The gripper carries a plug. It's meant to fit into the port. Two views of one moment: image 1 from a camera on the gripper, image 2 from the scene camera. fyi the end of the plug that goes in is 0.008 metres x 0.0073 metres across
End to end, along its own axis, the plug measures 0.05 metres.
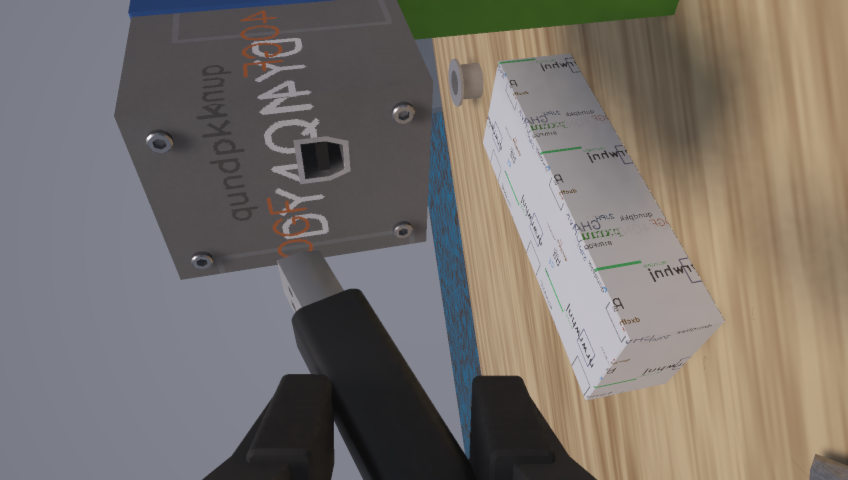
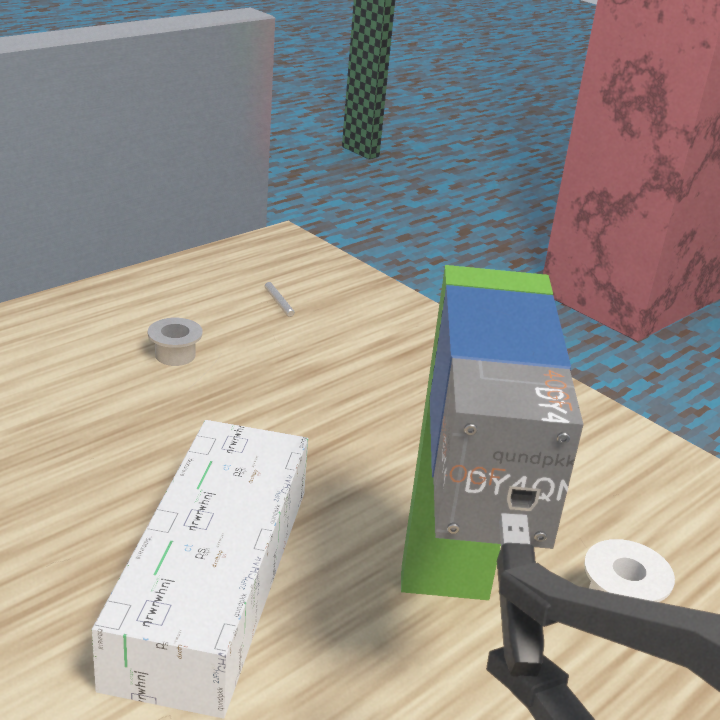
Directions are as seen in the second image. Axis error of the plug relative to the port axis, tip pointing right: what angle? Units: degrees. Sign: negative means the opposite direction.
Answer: +1.8

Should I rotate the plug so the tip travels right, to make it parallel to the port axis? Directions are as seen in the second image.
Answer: no

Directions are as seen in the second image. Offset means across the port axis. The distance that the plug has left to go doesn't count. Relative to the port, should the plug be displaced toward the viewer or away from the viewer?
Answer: Away from the viewer

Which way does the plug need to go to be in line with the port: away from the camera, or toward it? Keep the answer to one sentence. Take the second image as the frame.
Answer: It needs to go away from the camera.

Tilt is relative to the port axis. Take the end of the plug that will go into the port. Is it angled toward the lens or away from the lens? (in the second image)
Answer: Toward the lens
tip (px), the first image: (300, 268)
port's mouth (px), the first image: (323, 159)
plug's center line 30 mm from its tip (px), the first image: (378, 407)
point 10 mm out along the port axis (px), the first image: (330, 195)
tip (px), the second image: (512, 520)
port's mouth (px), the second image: (522, 498)
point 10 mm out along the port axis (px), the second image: (525, 518)
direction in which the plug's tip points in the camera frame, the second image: [0.02, -0.73, 0.68]
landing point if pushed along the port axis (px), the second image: (506, 480)
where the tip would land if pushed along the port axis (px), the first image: (290, 190)

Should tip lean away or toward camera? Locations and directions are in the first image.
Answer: toward
